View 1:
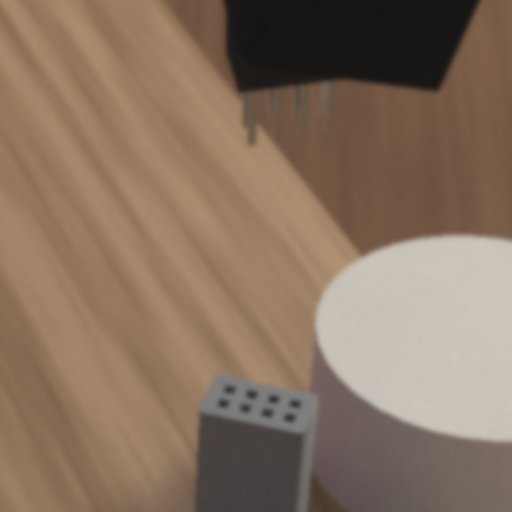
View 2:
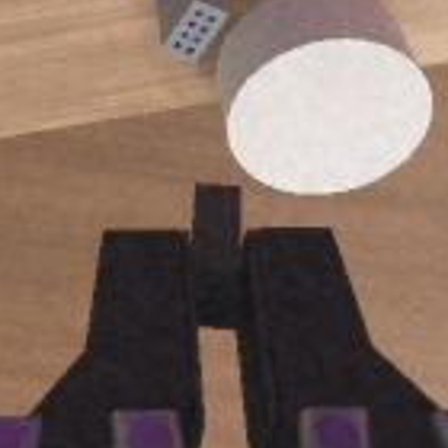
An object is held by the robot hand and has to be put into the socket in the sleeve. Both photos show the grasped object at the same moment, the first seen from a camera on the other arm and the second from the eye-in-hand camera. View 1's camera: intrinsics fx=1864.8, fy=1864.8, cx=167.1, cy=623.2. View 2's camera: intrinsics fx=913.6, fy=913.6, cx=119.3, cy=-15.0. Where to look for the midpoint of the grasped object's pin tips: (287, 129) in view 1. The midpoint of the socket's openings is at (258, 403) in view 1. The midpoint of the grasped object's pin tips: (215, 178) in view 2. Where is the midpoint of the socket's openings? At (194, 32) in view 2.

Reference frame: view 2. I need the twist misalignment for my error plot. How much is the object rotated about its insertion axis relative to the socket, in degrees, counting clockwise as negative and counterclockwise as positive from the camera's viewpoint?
27°
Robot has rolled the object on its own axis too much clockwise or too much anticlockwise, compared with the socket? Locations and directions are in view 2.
anticlockwise
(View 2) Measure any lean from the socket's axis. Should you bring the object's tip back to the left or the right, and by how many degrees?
The left, 7°
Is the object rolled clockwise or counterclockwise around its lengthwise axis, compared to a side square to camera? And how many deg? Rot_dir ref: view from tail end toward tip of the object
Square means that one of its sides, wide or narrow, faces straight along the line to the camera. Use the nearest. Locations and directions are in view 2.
clockwise, 3 degrees
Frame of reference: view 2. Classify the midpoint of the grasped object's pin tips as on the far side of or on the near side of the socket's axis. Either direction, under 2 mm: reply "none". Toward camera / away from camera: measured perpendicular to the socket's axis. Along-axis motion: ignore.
none
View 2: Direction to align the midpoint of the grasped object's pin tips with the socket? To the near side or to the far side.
near side
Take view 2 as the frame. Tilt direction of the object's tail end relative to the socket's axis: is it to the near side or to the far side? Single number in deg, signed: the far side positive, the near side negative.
-5
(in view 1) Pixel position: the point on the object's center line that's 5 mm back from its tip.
(289, 87)
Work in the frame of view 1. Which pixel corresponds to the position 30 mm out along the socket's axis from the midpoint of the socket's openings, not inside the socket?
(276, 169)
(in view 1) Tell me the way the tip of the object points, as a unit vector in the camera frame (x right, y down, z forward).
[0.02, 0.59, 0.81]
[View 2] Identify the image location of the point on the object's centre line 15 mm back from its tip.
(215, 256)
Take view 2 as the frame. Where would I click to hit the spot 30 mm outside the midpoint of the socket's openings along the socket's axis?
(214, 152)
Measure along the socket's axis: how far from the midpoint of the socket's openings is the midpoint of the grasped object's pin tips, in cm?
3.5 cm
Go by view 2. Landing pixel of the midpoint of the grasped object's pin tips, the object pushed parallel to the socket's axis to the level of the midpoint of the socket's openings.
(192, 35)
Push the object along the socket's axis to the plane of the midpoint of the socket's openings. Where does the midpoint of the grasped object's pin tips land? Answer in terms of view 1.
(266, 405)
